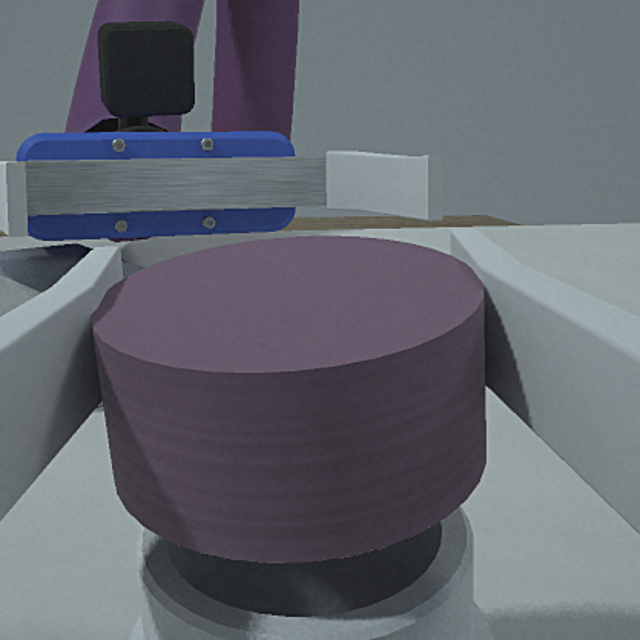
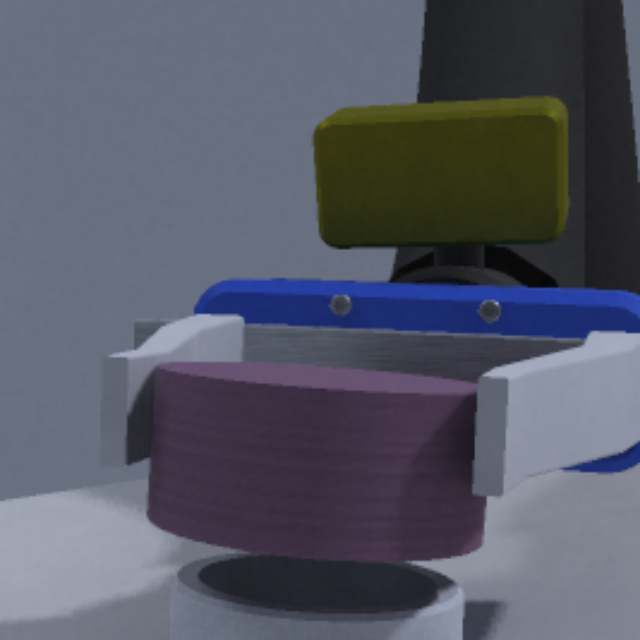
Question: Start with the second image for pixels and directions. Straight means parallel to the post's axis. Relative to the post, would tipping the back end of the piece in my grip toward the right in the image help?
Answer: No
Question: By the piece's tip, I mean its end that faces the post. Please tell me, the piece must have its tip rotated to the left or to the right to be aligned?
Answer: To the right.
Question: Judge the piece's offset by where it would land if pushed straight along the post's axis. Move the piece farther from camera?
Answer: Yes
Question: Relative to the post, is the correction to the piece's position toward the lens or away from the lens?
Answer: Away from the lens
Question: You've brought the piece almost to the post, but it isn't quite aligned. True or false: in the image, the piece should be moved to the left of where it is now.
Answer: False
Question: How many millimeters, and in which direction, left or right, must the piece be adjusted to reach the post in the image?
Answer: 1 mm, right
